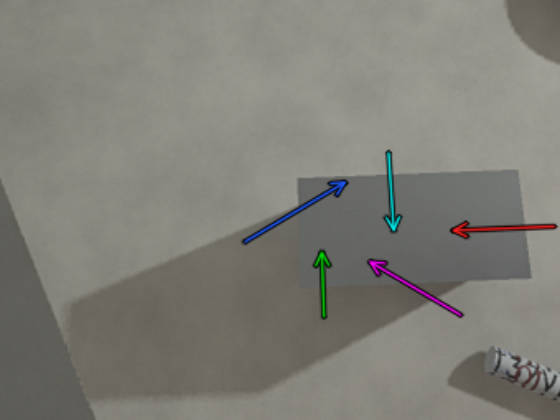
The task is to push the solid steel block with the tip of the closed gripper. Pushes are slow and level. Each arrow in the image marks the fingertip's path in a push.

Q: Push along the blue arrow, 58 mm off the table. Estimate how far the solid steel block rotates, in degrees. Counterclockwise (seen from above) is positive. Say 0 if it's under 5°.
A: -17
